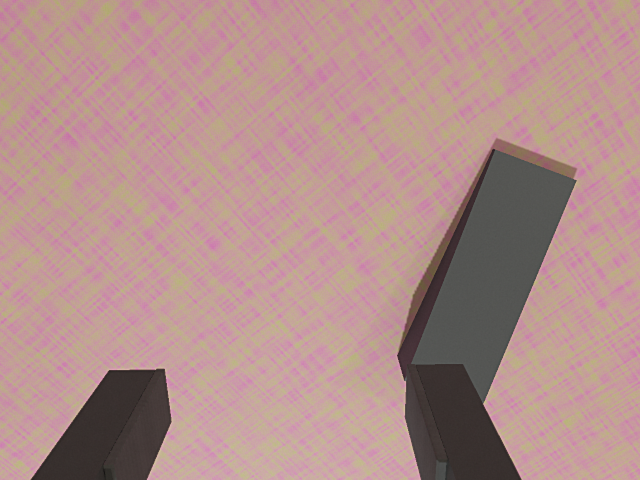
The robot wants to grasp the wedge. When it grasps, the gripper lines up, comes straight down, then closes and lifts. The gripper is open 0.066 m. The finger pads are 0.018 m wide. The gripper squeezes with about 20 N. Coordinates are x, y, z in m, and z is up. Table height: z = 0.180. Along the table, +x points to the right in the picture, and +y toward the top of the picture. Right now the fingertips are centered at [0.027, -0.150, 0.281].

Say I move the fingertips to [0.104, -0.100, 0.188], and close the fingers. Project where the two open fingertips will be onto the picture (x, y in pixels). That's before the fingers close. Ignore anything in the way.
[399, 162] and [554, 159]

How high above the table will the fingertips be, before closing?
0.008 m

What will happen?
The fingers miss it, and close on air.

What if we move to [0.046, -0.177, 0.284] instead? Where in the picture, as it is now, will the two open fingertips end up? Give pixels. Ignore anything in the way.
[238, 478] and [466, 474]
